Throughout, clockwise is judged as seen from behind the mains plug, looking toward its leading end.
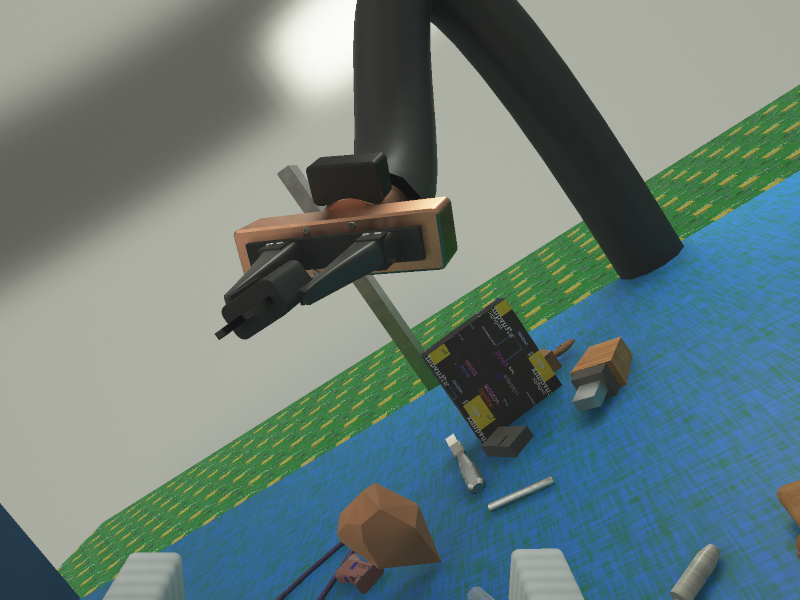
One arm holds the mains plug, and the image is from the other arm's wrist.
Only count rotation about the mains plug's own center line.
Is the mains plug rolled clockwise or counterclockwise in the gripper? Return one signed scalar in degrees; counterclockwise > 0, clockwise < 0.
-26.0
